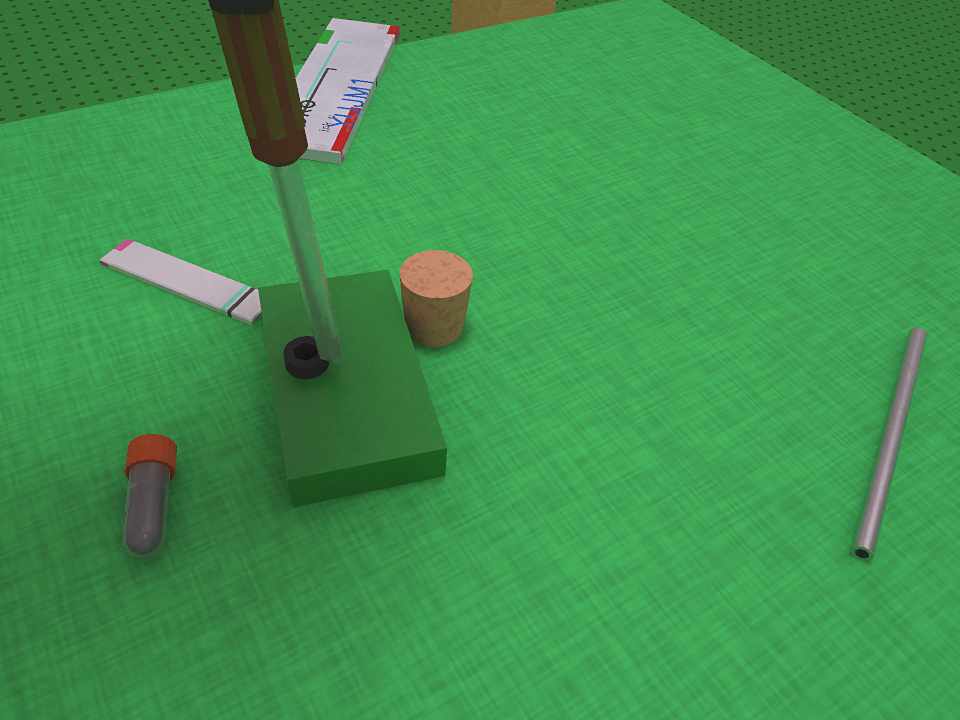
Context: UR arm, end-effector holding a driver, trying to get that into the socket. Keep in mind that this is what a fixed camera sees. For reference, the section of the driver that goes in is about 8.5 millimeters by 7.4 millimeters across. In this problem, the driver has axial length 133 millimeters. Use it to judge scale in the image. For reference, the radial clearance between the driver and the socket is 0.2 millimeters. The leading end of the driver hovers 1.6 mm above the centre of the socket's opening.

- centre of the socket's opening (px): [305, 351]
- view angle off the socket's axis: 44°
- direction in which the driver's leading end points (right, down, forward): [0.03, 0.69, 0.72]
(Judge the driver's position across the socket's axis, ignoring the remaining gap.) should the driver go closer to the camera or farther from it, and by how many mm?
farther from the camera, 4 mm
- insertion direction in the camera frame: [-0.07, 0.68, 0.73]
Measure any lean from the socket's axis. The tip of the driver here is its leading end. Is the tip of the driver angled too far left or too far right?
Too far right
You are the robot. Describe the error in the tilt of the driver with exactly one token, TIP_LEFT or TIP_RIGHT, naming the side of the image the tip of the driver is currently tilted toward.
TIP_RIGHT
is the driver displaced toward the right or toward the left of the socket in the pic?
toward the right
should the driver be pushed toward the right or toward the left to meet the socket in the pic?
toward the left
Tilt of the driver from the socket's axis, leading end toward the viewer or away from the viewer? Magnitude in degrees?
toward, 2°
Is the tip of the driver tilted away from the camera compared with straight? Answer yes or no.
no
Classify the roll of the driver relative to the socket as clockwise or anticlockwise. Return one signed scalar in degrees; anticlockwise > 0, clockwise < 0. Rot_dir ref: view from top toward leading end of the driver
-4
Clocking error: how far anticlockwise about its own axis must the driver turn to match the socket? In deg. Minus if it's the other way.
4
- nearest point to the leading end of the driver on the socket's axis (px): [305, 348]
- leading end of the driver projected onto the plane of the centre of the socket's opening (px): [331, 357]
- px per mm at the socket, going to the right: 2.9
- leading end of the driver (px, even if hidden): [330, 354]
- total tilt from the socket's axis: 6°
